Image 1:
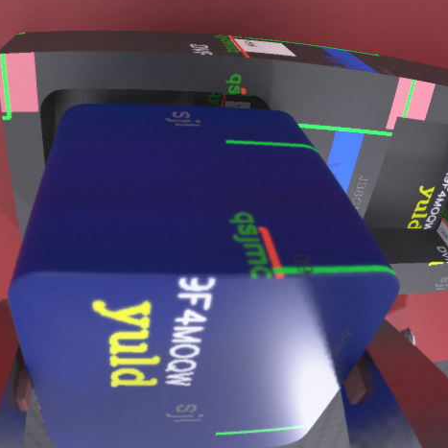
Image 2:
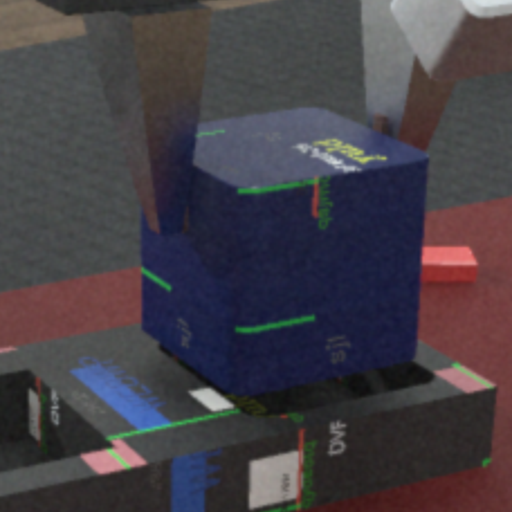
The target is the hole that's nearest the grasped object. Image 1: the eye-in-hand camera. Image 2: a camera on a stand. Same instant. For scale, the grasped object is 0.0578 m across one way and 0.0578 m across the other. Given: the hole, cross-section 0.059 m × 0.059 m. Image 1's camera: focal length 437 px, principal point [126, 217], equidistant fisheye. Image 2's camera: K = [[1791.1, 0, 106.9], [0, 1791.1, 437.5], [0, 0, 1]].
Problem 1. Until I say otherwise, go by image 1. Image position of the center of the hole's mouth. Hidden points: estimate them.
[153, 191]

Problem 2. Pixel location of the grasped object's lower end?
[175, 206]

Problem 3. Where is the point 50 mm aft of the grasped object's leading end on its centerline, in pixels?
[195, 367]

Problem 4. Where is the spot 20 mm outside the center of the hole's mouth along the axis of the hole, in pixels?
[155, 236]

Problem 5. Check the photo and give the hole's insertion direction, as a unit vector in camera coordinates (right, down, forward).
[0.02, -0.60, 0.80]

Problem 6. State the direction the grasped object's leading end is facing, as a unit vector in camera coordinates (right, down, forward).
[0.01, -0.60, 0.80]

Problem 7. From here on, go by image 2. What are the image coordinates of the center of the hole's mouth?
[293, 360]

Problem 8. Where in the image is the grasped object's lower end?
[275, 341]

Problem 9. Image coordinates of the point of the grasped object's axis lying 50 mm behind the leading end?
[280, 164]

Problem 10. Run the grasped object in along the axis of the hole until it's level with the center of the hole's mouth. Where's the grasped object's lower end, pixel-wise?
[275, 364]

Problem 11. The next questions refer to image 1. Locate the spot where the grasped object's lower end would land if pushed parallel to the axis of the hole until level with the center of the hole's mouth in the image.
[173, 192]

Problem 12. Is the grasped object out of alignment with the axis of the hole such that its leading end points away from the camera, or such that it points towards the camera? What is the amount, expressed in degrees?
0 degrees

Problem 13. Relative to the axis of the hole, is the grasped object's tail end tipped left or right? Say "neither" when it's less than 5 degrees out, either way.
neither

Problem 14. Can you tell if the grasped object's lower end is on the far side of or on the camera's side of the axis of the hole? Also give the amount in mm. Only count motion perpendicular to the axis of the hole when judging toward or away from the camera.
far side, 1 mm

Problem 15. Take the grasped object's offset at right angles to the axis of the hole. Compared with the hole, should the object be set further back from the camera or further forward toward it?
Further forward
